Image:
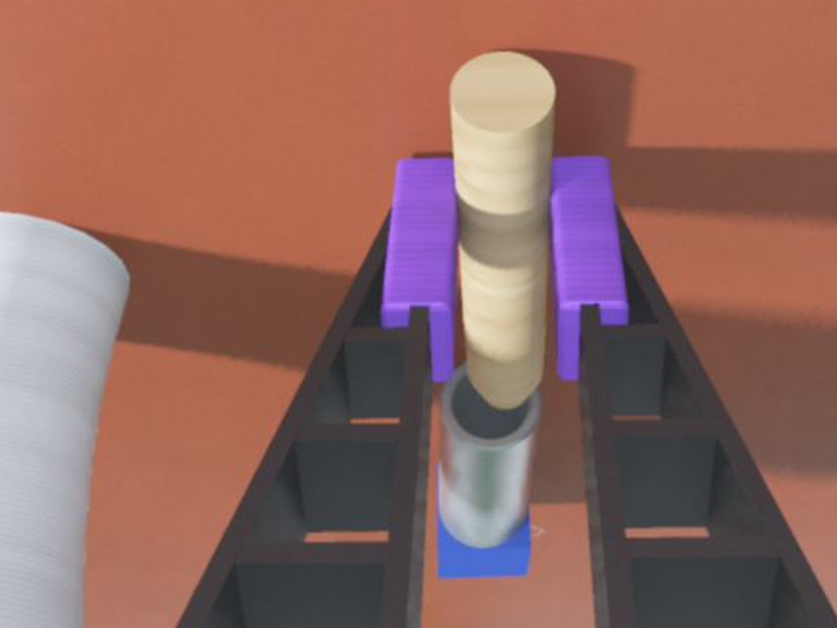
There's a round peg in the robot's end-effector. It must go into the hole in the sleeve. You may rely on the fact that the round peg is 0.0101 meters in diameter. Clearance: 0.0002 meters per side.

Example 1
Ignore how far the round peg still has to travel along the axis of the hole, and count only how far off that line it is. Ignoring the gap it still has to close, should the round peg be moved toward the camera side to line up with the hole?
Yes
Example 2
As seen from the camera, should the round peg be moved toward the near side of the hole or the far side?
near
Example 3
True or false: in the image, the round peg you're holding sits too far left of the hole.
False
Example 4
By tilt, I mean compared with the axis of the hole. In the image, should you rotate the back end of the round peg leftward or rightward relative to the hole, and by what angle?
Rightward, 3°
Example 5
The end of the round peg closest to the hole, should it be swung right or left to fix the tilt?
It should be swung left.
